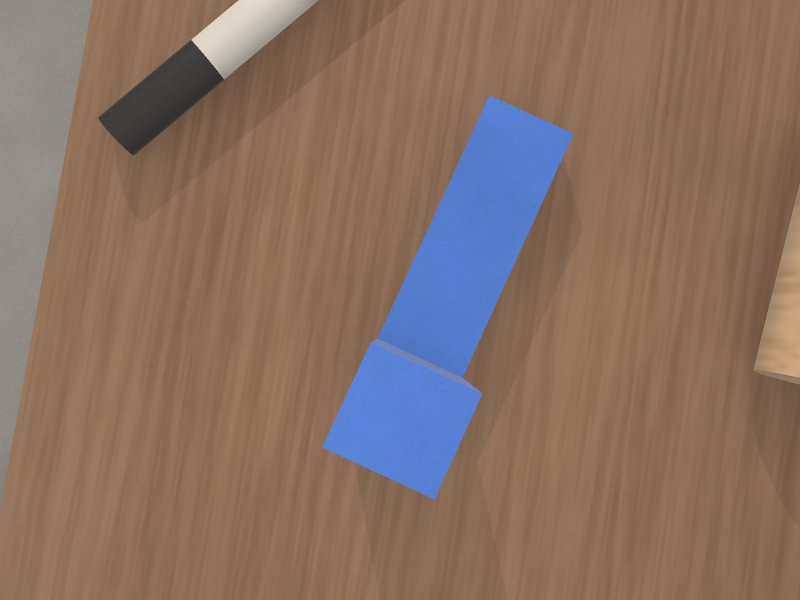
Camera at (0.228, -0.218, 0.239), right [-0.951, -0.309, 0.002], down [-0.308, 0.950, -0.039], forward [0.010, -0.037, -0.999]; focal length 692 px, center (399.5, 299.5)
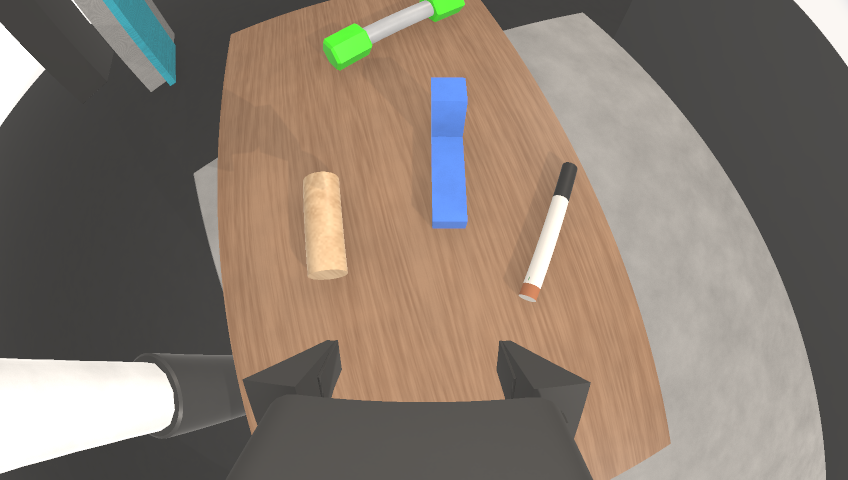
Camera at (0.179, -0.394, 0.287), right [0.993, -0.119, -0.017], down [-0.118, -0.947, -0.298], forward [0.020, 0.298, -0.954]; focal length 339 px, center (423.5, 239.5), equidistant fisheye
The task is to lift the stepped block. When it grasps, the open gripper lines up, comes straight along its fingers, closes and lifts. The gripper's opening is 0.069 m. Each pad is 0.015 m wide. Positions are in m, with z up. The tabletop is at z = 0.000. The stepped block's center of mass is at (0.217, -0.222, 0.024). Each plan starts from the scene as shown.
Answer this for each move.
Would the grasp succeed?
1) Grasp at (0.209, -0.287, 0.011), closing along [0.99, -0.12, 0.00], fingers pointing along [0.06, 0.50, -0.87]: Yes.
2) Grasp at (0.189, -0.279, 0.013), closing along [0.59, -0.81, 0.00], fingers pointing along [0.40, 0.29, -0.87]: No.
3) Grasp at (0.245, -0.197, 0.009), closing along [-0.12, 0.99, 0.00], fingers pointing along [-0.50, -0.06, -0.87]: No.
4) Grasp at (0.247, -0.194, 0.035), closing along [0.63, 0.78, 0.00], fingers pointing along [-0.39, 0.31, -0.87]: No.
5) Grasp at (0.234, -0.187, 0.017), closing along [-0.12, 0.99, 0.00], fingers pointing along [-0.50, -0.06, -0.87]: Yes.
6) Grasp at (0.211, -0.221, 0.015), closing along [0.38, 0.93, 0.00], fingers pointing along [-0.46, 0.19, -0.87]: No.
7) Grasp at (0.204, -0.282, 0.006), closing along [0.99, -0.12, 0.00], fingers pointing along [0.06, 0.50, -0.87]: Yes.
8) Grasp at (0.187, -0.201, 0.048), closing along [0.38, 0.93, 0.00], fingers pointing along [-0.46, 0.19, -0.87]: Yes.
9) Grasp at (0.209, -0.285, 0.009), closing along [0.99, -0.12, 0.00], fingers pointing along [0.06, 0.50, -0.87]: Yes.
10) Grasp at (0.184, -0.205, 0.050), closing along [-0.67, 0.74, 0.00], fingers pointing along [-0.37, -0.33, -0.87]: No.
